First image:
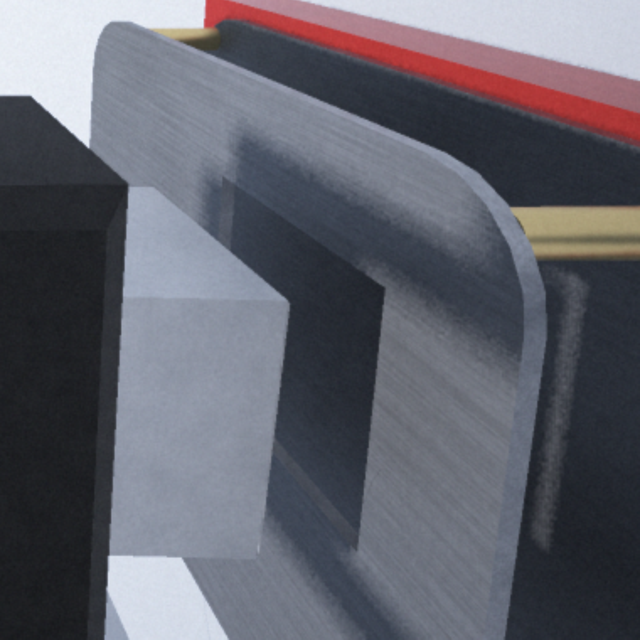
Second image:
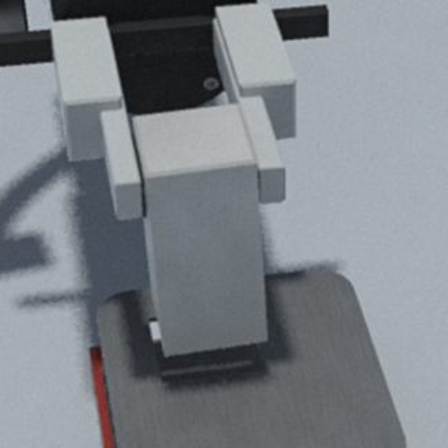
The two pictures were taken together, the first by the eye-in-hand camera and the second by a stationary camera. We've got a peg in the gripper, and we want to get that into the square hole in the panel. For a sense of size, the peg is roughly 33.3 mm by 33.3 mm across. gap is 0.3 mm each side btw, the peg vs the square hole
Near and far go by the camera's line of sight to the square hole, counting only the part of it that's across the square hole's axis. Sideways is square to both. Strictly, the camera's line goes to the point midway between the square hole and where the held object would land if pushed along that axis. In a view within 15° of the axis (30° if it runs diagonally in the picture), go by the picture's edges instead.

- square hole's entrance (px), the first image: (281, 339)
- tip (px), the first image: (205, 349)
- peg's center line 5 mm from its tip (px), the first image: (169, 348)
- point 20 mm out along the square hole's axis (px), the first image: (134, 340)
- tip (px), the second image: (208, 318)
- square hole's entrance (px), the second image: (206, 343)
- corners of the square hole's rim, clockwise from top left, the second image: (148, 318), (248, 306), (265, 370), (161, 382)
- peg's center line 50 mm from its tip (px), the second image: (198, 193)
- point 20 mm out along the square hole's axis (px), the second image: (203, 296)
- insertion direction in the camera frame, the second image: [-0.02, 0.77, 0.63]
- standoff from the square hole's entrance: 10.3 mm
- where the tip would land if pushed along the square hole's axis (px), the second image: (209, 342)
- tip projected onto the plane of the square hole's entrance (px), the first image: (280, 348)
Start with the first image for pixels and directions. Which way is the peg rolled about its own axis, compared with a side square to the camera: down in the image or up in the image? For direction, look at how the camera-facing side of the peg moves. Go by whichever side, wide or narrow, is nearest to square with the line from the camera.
down
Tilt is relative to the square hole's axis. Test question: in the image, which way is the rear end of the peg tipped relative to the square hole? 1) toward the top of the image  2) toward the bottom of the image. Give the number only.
1
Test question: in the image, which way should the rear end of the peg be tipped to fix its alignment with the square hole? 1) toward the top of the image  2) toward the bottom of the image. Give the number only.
2
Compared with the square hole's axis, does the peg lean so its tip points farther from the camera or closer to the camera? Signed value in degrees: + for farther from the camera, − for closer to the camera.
+1
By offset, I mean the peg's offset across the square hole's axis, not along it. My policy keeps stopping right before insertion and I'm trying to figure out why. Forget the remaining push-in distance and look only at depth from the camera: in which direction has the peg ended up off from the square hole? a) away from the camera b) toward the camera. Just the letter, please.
a
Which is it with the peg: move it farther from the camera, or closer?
Move it closer to the camera, 0.6 mm.
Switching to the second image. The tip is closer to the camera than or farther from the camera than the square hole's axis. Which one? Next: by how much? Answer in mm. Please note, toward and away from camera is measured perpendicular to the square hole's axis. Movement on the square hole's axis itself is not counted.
farther, 0.2 mm
